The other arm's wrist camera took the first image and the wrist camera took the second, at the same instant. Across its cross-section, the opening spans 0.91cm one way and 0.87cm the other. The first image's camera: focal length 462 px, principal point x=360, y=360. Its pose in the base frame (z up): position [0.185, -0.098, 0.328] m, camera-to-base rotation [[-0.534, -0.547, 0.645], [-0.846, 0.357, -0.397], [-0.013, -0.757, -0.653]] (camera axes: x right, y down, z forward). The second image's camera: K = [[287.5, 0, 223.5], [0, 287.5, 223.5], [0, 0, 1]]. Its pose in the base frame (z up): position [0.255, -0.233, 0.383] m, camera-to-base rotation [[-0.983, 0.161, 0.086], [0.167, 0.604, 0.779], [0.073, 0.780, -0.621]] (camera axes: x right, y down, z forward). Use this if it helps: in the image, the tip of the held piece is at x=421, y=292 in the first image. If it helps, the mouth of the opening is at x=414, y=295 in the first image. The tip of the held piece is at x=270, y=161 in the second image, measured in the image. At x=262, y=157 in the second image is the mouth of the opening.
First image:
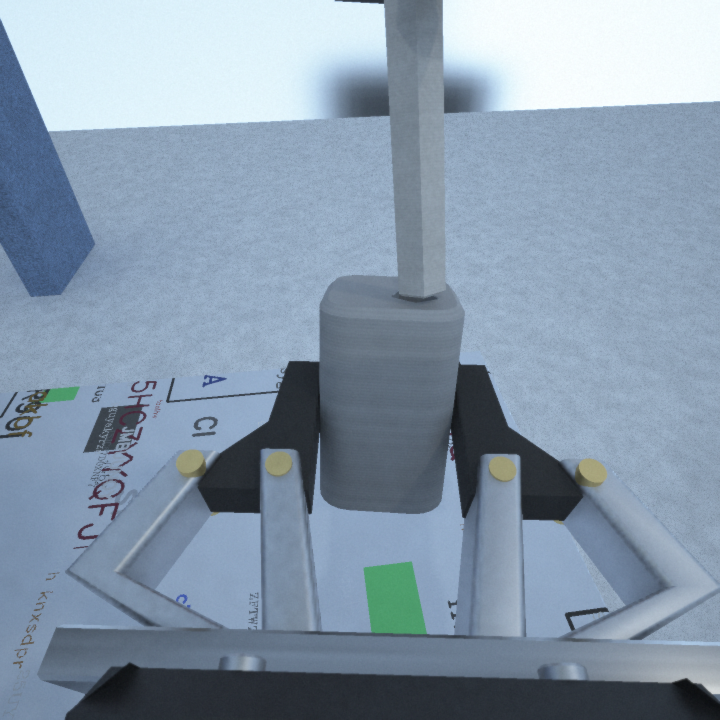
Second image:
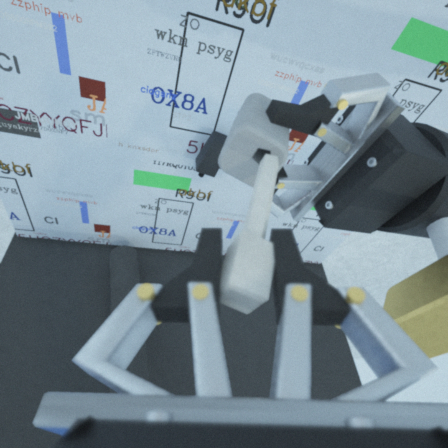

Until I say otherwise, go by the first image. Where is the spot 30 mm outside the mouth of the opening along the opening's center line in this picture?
x=428, y=121

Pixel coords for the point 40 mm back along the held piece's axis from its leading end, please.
x=413, y=34

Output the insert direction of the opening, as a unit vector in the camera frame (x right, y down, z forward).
[-0.03, 0.92, 0.39]

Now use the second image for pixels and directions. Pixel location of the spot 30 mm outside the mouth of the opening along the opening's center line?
x=254, y=195

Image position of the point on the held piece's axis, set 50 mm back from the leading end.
x=250, y=247

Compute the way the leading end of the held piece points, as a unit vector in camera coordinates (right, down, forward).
[0.23, -0.73, 0.64]

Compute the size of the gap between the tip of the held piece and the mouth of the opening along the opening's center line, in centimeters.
0.2 cm

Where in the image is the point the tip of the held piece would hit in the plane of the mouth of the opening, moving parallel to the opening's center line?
x=270, y=159

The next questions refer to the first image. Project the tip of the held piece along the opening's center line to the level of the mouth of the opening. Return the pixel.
x=420, y=301

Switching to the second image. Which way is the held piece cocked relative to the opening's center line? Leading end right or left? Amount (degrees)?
Right, 2 deg

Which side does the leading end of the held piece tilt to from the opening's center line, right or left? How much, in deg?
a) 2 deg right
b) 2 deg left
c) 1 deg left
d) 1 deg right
a

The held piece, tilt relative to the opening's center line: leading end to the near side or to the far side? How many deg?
Near side, 6 deg

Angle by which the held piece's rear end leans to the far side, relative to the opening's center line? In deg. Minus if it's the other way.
+6

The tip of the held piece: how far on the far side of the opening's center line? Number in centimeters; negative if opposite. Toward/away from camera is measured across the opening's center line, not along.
+0.1
